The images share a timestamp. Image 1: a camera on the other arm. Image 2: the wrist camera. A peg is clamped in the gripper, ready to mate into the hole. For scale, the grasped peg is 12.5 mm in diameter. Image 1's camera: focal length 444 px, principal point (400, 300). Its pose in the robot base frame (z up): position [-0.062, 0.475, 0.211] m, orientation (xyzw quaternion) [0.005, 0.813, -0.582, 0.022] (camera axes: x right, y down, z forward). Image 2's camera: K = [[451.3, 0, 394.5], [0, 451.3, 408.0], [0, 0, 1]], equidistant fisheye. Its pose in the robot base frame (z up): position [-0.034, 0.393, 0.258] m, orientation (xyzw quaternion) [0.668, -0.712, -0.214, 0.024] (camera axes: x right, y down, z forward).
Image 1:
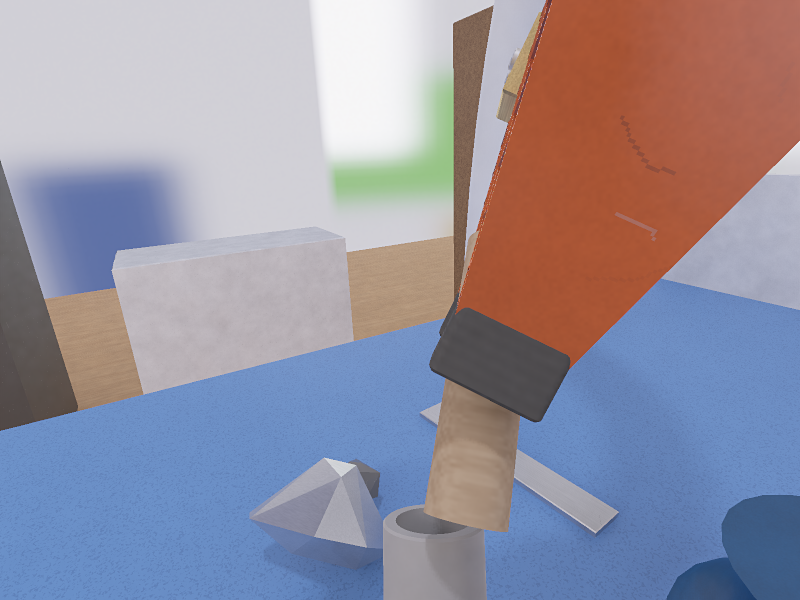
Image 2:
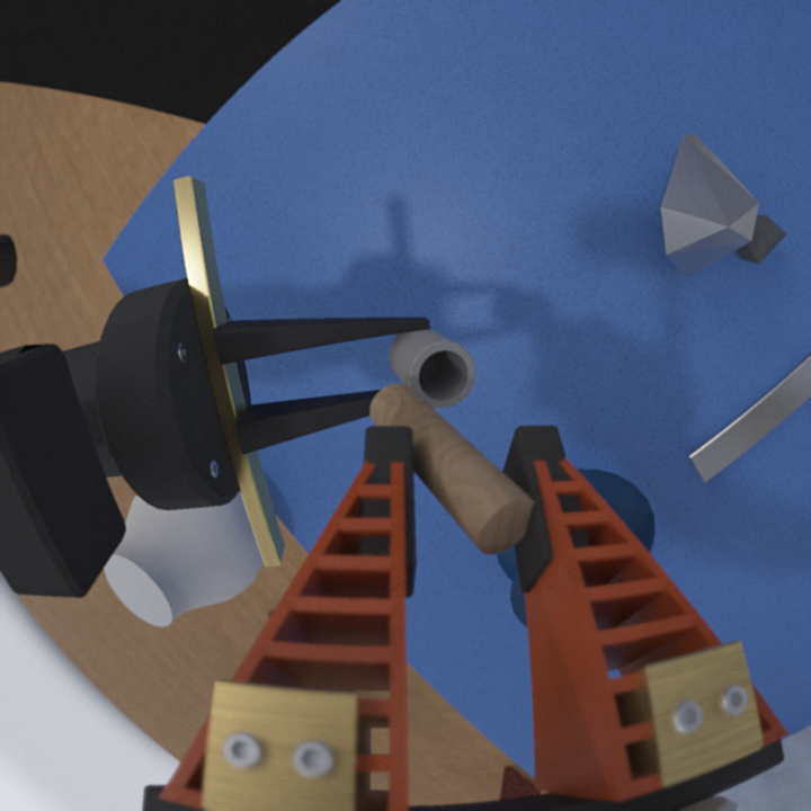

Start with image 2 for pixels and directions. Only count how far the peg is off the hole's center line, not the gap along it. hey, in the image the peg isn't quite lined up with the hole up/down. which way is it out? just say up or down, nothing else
down
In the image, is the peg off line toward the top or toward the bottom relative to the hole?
Toward the bottom
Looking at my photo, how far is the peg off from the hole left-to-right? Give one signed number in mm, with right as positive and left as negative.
-14.3 mm
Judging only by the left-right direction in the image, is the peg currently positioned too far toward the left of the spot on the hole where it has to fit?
Yes
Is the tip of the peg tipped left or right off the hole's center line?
Left
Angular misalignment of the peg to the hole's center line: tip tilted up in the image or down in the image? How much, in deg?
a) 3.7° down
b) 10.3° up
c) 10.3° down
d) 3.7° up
b
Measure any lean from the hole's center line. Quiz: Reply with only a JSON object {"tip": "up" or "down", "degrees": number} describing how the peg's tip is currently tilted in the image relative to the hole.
{"tip": "up", "degrees": 10.3}
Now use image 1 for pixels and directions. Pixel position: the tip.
(465, 520)
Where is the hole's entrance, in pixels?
(432, 519)
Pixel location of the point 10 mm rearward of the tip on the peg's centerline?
(474, 451)
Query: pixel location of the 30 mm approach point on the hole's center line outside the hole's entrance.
(428, 352)
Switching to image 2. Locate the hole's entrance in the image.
(443, 375)
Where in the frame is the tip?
(393, 406)
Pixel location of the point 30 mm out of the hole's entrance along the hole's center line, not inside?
(489, 412)
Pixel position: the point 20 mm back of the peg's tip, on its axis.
(433, 449)
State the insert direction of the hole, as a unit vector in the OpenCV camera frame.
[-0.20, -0.31, 0.93]
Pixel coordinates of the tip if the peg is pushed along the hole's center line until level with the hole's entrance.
(389, 400)
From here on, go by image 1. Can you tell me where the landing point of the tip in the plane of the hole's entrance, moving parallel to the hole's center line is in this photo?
(466, 555)
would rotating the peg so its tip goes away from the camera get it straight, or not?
yes
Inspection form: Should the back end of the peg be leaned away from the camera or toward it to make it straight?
The back end should be leaned 13.5° toward the camera.
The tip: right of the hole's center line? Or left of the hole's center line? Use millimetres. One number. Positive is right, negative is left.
5.2
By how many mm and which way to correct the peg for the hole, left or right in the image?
5.2 mm left
